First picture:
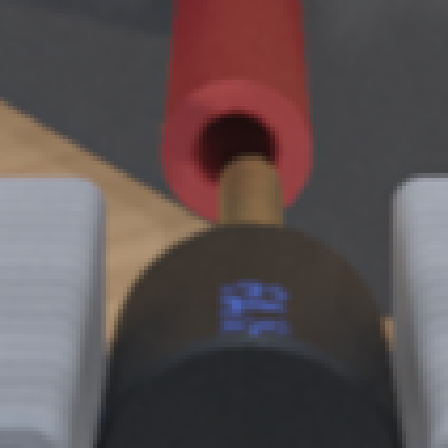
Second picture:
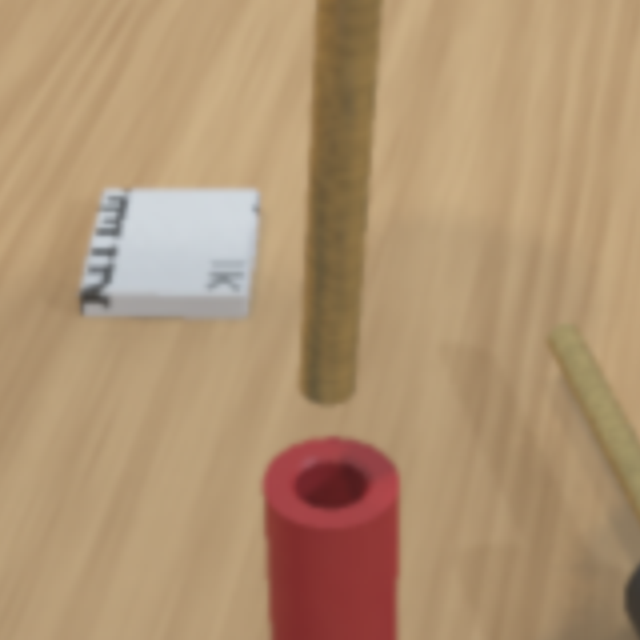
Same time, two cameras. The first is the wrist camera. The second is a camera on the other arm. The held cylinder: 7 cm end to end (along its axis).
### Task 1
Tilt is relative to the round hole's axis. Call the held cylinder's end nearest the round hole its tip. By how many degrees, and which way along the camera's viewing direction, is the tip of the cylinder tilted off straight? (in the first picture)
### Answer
3.7° away from the camera
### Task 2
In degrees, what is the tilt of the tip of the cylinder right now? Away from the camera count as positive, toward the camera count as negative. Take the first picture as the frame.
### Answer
+3.7°
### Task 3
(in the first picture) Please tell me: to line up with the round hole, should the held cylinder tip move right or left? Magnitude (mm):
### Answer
1 mm left
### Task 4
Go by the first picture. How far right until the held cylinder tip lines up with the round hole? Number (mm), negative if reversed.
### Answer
-1
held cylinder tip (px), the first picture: [250, 188]
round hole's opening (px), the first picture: [236, 152]
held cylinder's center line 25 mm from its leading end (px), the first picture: [249, 272]
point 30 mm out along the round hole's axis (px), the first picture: [234, 274]
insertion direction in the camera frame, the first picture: [0.00, -0.27, 0.96]
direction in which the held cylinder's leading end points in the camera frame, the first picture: [0.00, -0.20, 0.98]
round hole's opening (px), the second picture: [331, 481]
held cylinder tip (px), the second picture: [327, 386]
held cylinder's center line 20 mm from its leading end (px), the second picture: [339, 176]
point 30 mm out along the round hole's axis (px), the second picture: [325, 174]
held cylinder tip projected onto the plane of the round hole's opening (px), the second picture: [329, 490]
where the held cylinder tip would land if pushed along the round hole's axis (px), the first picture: [250, 148]
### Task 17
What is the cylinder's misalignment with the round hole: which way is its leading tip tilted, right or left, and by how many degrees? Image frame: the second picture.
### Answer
Left, 3.3 degrees
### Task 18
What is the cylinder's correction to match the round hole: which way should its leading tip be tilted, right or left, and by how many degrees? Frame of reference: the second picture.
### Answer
Right, 3.3 degrees
